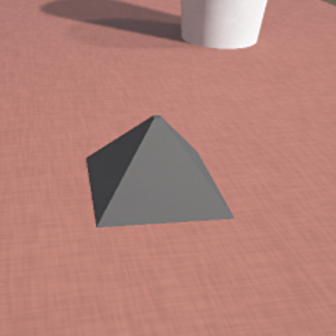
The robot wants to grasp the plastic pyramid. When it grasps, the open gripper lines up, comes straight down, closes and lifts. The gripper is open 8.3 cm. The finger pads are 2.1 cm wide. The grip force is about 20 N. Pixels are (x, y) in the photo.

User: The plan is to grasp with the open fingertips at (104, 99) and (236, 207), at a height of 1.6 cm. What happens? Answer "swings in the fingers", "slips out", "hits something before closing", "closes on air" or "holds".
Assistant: slips out
